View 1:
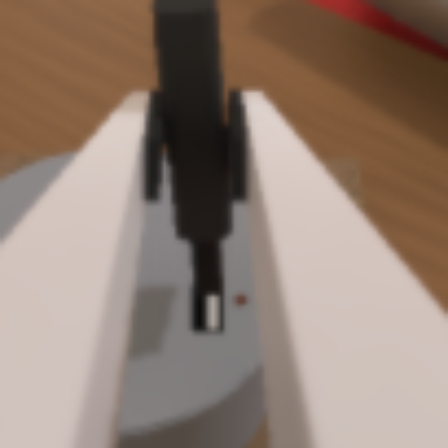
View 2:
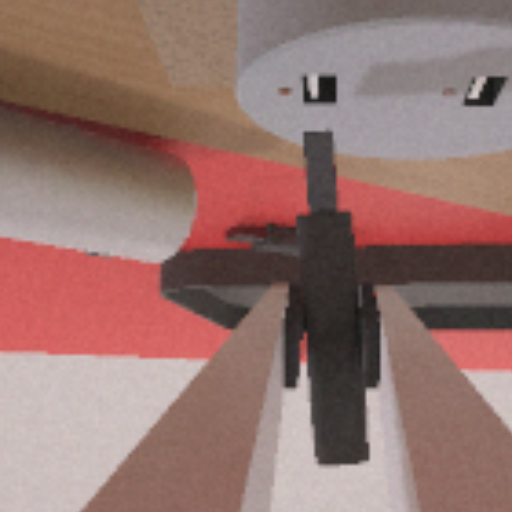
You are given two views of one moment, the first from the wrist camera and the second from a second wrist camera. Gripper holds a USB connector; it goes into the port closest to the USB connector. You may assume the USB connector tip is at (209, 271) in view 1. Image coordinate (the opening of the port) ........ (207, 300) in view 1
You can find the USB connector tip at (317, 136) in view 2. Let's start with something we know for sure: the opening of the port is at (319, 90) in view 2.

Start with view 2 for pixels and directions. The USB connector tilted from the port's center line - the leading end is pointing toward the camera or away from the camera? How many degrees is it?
11° toward
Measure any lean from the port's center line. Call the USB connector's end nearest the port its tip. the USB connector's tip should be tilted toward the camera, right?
no
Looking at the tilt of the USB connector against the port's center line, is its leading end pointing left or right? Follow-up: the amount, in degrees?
5° left
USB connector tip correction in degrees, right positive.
5
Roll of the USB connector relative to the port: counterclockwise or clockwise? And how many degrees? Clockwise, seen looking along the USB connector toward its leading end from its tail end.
0°
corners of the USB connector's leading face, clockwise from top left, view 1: (196, 248), (223, 246), (224, 296), (195, 298)
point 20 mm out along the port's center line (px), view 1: (209, 219)
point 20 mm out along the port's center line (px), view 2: (318, 216)
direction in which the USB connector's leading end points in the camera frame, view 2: [-0.08, -1.00, -0.03]
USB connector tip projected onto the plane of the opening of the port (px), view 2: (318, 90)
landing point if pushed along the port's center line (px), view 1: (209, 300)
